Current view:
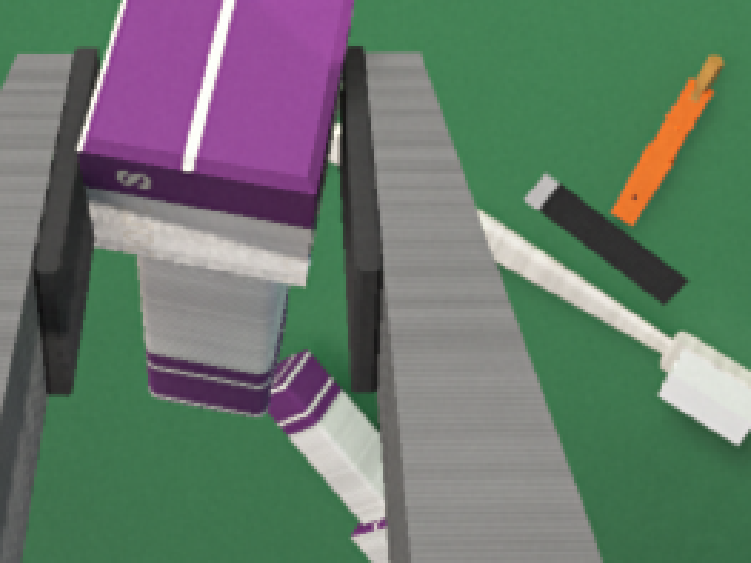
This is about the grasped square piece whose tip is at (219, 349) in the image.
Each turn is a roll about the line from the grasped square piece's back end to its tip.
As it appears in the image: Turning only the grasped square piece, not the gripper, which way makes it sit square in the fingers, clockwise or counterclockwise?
counterclockwise
